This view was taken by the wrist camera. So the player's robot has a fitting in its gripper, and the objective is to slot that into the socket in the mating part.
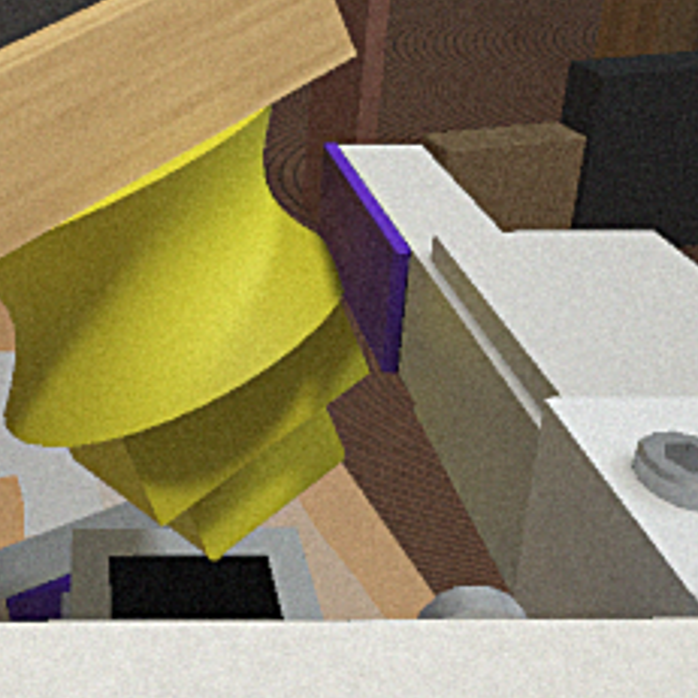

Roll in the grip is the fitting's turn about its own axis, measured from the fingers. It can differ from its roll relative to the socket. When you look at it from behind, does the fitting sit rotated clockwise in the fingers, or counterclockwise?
counterclockwise
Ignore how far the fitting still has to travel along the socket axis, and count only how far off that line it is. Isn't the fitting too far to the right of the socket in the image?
Yes
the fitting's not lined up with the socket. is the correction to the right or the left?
to the left
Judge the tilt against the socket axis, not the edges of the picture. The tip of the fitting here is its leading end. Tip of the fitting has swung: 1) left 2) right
2
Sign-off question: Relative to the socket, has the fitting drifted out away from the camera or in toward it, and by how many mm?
Out away from the camera, 2.4 mm
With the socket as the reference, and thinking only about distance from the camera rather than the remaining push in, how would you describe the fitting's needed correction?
Closer to the camera
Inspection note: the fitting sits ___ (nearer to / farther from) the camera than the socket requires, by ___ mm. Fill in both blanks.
Farther from, 2.4 mm
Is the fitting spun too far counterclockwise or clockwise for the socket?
Counterclockwise
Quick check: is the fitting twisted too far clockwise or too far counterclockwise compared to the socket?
counterclockwise
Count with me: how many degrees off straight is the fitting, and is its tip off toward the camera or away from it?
5.1 degrees, toward the camera.
